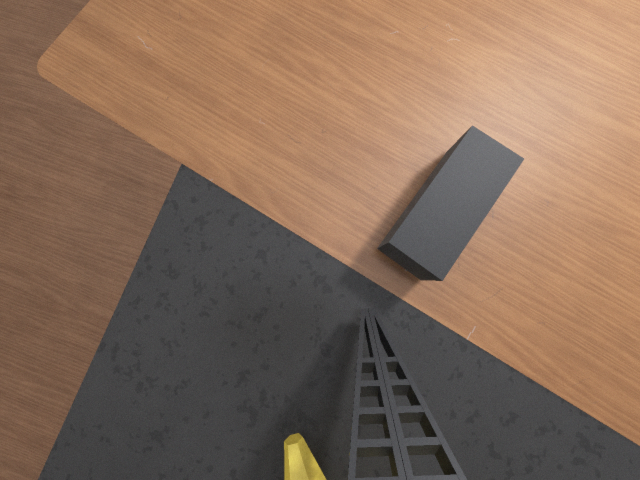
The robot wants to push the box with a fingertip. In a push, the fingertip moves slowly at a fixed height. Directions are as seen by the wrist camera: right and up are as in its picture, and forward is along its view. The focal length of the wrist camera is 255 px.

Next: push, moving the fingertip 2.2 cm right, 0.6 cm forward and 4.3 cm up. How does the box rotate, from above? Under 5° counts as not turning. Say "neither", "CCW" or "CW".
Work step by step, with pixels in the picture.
The push goes from (367, 313) to (404, 232).
In the picture, it goes mostly up.
The center of mass is at (445, 207). Projected to the push's height, it's at (441, 209).
The push's line passes left of the center of mass.
Pushing up, left of the center of mass, turns it clockwise.
Answer: CW
